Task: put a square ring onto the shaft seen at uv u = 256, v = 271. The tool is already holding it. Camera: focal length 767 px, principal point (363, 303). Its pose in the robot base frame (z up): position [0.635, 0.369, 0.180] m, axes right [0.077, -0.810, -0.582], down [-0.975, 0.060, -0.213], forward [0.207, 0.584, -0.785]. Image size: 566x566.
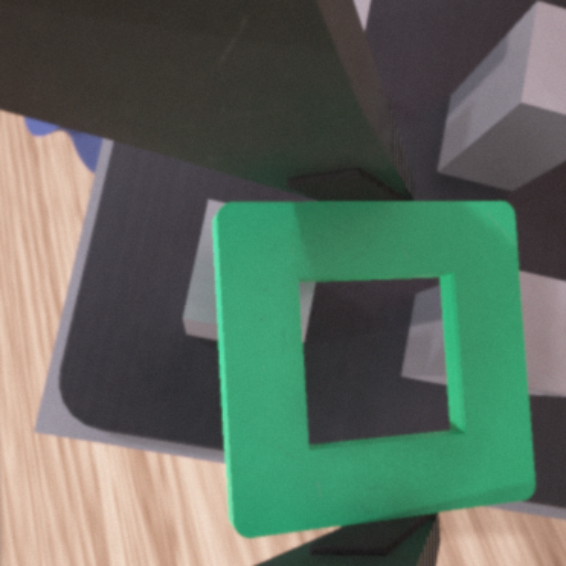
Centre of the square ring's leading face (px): (372, 358)
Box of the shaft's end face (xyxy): [182, 199, 326, 342]
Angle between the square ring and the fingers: 37°
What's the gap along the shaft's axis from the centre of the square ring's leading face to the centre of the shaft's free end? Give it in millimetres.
Can't tell exactly from nearly end-on: probably 0 to 11 mm. A look from the side would help.
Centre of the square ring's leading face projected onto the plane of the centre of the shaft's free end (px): (357, 359)
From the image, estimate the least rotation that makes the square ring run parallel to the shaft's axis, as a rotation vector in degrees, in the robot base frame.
[-5, 1, 0]
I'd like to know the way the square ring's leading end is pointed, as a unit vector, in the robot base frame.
[0.10, 0.80, -0.59]
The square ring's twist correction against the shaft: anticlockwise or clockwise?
The twist correction is clockwise.
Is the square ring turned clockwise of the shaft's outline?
No.
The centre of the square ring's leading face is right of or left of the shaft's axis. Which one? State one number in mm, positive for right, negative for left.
15
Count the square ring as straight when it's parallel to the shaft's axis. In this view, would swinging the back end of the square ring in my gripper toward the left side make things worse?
No
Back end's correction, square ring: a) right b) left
b
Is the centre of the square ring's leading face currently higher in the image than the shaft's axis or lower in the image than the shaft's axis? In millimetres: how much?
Lower, 12 mm
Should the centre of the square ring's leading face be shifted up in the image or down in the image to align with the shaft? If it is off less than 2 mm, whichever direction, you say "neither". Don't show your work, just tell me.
Up
